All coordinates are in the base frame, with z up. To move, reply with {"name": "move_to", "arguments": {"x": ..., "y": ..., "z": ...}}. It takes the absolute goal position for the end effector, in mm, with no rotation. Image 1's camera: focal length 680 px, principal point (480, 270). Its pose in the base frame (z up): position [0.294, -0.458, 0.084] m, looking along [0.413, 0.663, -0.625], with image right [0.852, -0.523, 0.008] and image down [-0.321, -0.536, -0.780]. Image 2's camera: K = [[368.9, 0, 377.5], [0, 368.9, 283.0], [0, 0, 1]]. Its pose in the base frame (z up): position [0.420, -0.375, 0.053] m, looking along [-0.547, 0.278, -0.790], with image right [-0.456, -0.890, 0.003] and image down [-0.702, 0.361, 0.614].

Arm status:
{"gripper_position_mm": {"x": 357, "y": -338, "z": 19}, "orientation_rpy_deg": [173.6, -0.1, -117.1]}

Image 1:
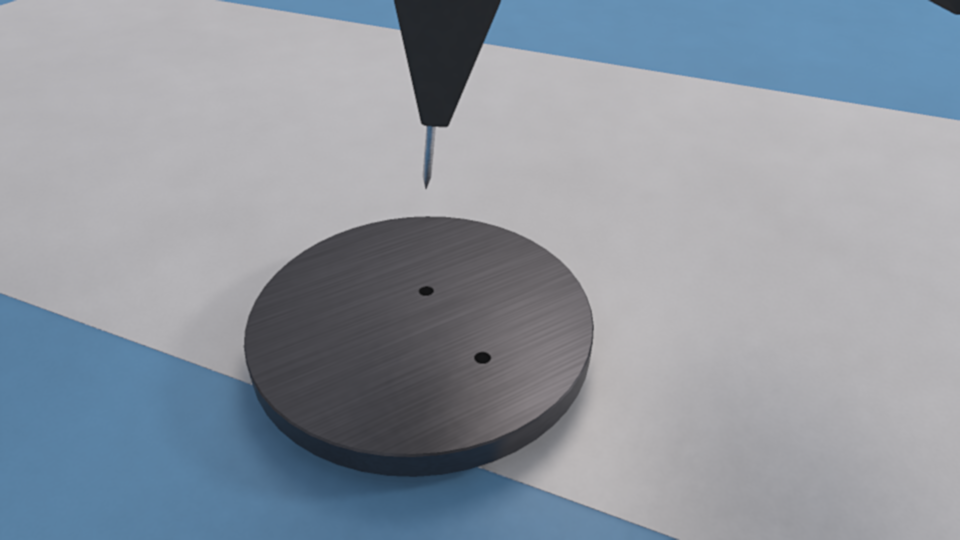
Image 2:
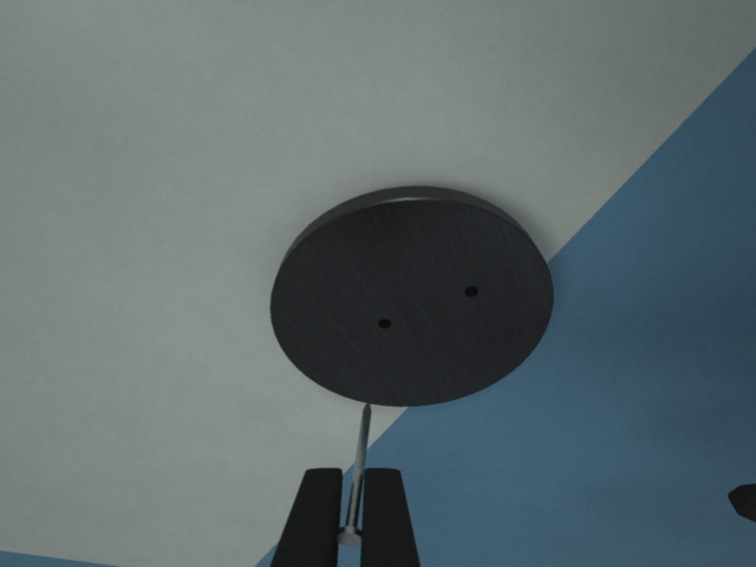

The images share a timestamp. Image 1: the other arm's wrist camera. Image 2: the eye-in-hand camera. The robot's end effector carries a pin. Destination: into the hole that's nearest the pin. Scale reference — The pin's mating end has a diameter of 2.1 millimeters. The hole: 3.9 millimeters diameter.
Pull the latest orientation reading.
[173.6, -0.1, -117.1]
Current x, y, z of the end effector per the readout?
{"x": 357, "y": -338, "z": 19}
